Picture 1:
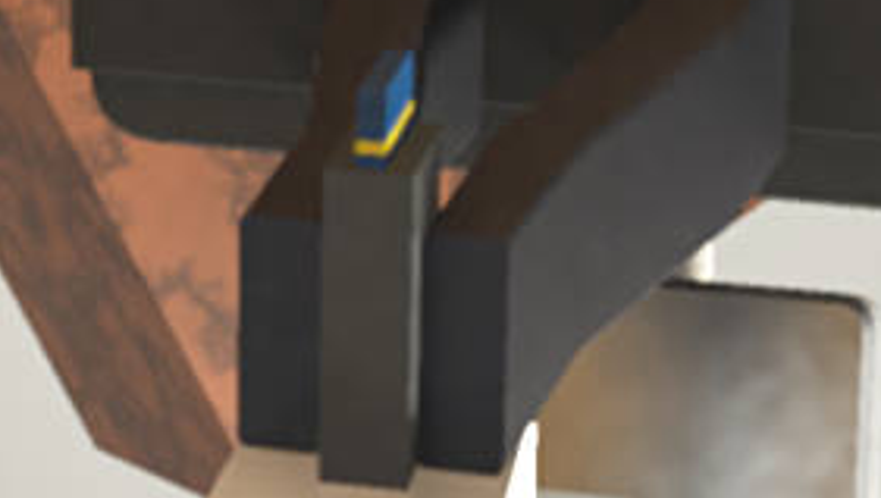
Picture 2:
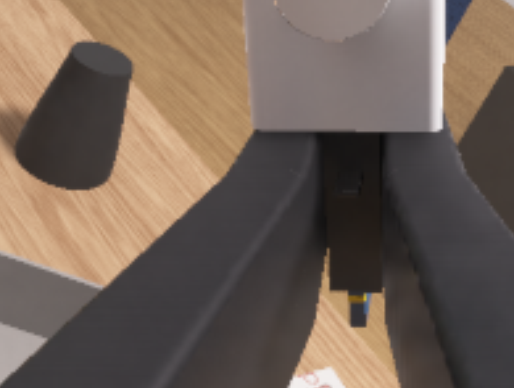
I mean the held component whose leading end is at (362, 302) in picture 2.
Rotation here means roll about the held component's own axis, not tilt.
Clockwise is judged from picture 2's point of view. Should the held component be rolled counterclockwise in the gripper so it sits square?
Yes
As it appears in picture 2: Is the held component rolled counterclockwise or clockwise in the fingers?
Clockwise
